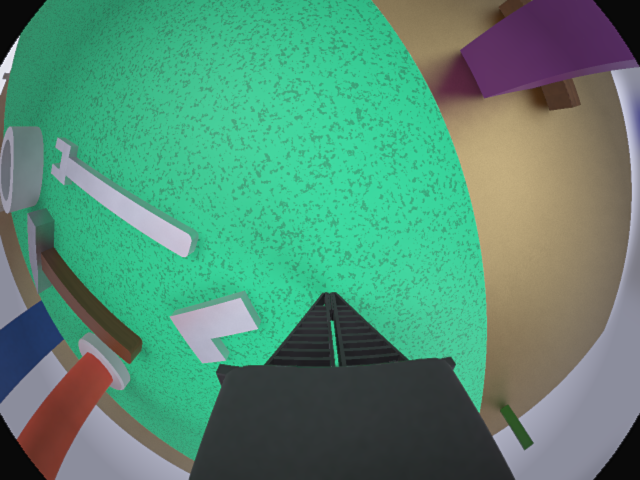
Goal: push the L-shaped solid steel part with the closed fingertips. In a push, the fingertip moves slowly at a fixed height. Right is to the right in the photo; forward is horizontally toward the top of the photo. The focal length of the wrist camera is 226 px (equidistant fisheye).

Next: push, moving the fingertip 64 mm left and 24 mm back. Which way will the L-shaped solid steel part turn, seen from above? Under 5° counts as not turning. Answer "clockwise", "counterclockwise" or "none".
none
